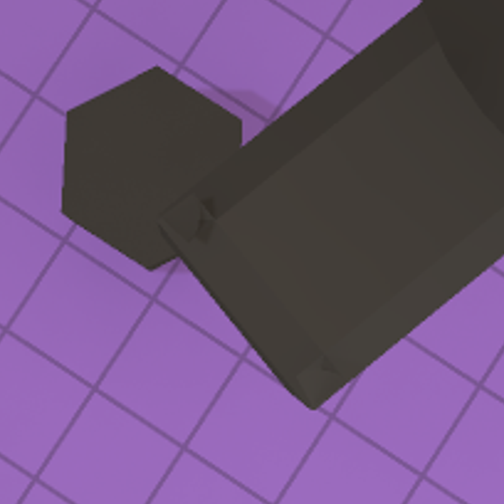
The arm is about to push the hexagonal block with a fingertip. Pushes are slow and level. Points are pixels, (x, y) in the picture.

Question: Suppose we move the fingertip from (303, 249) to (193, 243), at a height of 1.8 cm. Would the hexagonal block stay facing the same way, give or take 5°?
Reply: No
